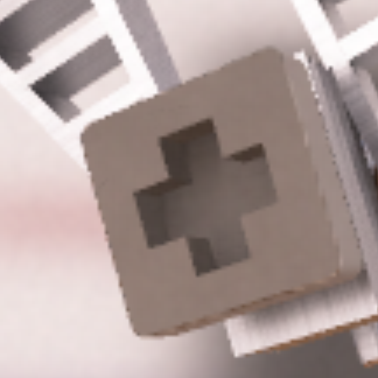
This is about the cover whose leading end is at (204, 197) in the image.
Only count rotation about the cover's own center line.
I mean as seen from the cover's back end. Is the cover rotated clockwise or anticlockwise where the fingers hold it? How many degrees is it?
anticlockwise, 9.3°

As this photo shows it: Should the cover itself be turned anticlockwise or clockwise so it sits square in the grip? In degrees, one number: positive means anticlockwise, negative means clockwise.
9.3

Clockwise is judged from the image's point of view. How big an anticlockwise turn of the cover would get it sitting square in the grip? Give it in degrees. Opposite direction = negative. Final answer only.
9.3
